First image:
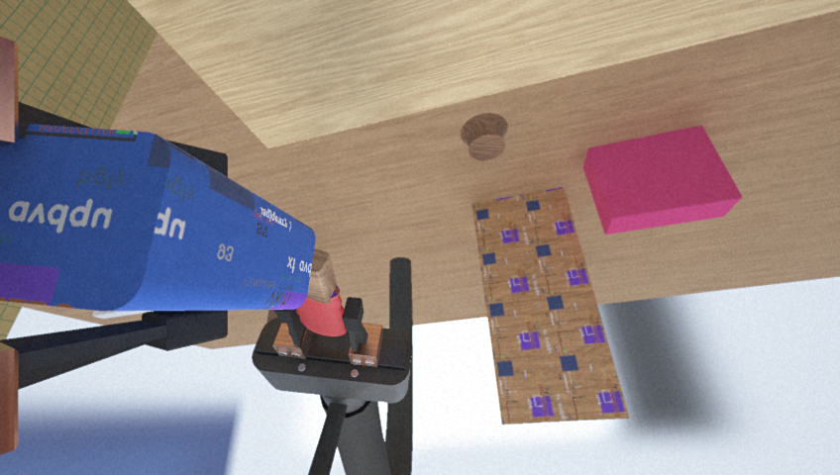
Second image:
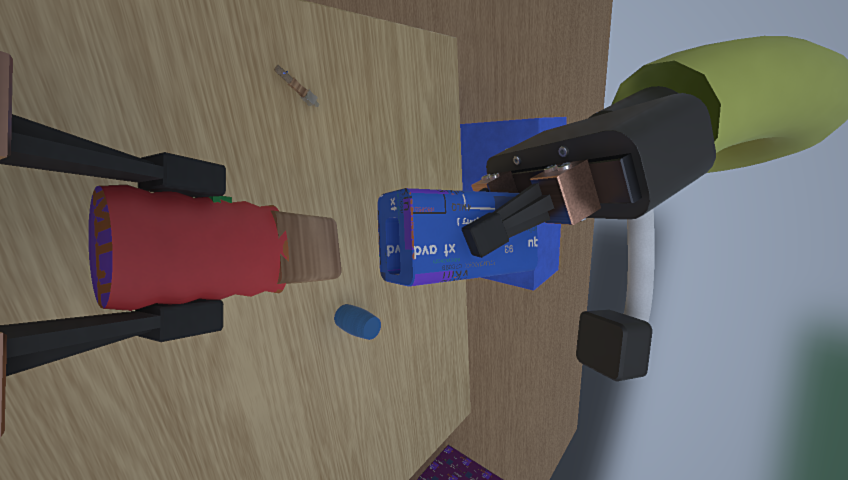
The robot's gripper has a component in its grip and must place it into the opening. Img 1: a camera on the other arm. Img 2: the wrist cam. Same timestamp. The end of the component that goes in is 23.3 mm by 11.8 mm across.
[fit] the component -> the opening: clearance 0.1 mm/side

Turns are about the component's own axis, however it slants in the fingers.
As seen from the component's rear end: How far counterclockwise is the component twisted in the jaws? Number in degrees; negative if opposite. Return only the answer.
9
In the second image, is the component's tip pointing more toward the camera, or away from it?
Away
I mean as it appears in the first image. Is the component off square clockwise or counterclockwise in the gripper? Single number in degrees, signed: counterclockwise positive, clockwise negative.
-9
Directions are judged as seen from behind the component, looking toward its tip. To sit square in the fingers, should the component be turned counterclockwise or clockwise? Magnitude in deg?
9° clockwise
